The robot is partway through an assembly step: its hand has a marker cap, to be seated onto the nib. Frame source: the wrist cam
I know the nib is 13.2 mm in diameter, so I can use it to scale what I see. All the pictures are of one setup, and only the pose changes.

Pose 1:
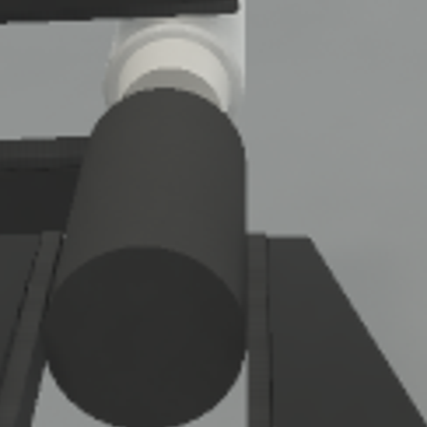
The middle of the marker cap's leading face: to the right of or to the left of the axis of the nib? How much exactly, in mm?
0.0 mm
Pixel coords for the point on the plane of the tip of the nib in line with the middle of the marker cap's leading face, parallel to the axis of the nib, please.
(168, 135)
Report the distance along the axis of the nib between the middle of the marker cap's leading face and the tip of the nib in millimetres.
7.3 mm

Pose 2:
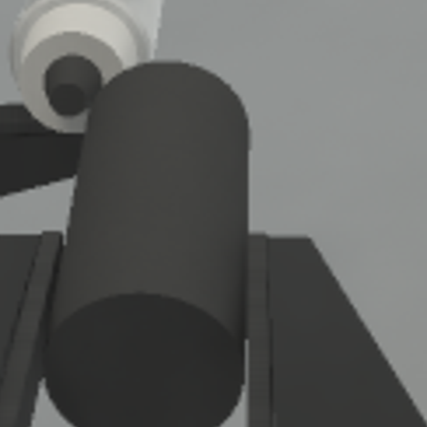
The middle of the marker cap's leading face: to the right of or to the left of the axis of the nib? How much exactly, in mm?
Right, 10.9 mm
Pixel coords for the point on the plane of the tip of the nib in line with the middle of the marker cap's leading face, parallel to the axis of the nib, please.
(170, 111)
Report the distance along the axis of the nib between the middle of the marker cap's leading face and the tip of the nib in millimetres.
5.0 mm
